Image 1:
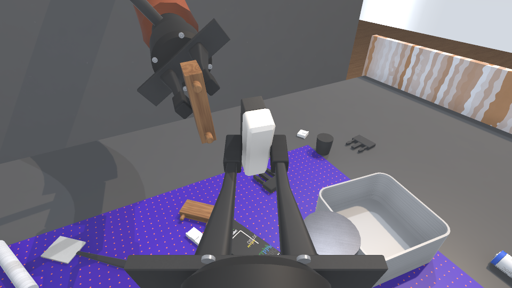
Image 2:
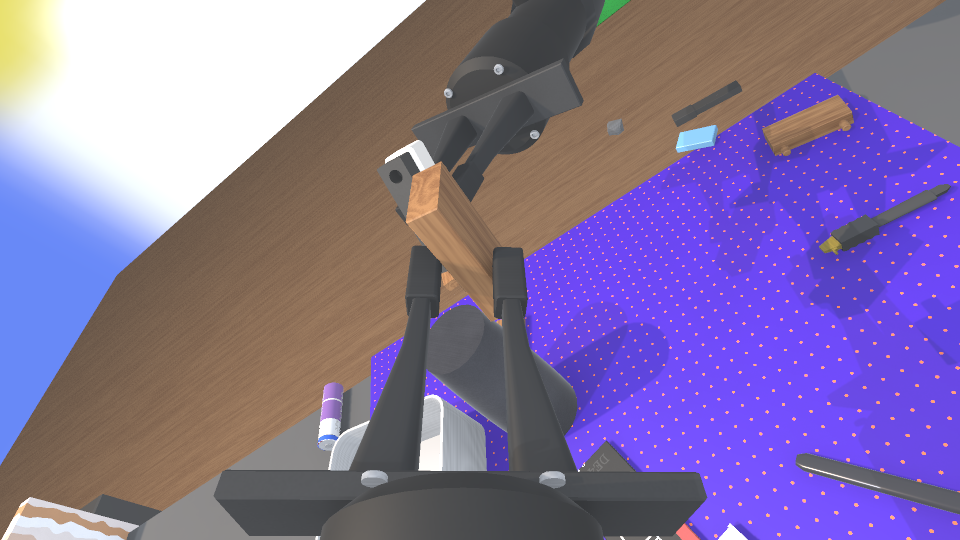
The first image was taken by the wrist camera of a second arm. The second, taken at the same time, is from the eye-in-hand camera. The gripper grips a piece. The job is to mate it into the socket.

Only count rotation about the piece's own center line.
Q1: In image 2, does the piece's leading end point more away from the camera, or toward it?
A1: Away
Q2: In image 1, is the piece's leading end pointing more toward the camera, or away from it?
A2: Toward
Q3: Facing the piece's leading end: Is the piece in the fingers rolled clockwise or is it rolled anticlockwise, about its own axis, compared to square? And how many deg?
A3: Clockwise, 30.8°
